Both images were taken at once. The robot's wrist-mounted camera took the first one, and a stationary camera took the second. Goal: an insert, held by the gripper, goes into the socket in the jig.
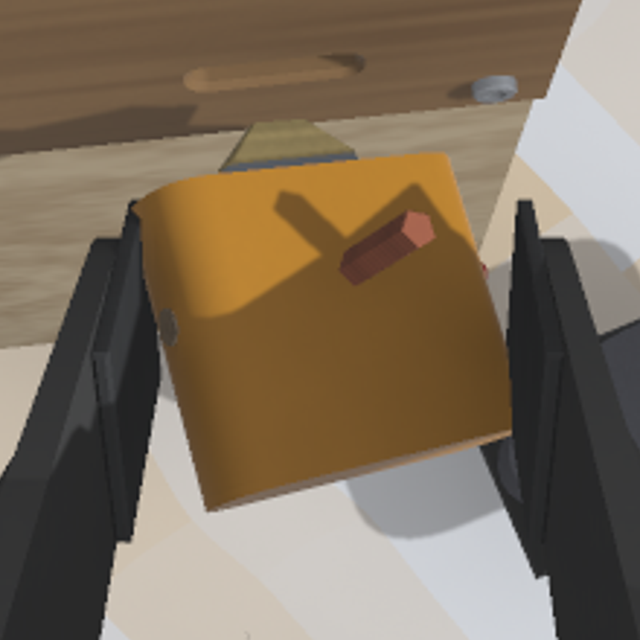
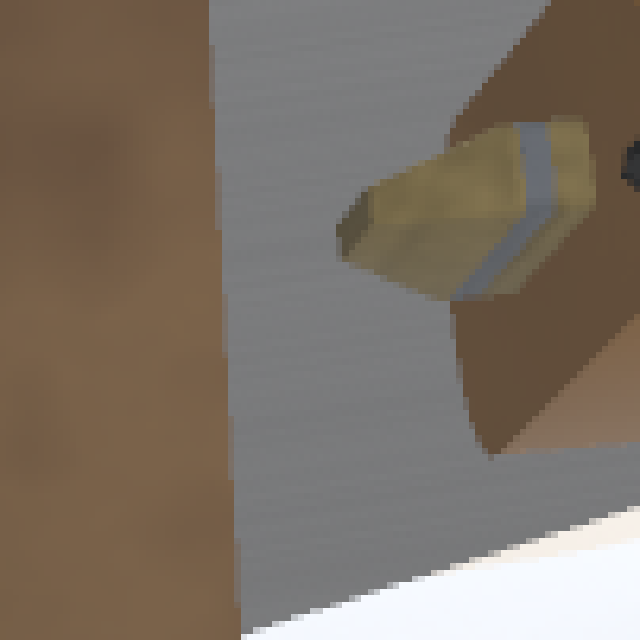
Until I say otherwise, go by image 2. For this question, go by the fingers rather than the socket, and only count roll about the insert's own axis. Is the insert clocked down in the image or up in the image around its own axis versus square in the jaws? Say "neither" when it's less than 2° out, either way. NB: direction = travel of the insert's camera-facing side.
Up
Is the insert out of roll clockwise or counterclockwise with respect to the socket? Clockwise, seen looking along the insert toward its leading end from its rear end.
Clockwise
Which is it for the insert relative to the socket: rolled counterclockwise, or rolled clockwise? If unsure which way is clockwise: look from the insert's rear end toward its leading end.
Clockwise
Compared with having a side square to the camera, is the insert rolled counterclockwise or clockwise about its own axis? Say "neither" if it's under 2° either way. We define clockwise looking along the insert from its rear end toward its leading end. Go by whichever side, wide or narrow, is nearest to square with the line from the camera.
Clockwise
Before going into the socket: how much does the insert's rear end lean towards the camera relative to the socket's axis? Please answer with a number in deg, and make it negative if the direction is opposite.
-10
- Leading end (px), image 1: [277, 123]
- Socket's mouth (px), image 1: [274, 72]
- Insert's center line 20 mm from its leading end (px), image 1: [341, 349]
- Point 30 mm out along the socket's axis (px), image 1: [311, 418]
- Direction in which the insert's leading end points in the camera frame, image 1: [-0.27, -0.94, 0.18]
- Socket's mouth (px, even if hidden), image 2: [184, 263]
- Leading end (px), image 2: [354, 224]
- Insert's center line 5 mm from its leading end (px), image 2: [524, 209]
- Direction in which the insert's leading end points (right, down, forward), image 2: [-0.96, 0.07, -0.27]
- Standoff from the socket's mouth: 4.9 mm
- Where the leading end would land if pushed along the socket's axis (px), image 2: [183, 235]
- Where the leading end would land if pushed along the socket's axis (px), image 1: [271, 69]
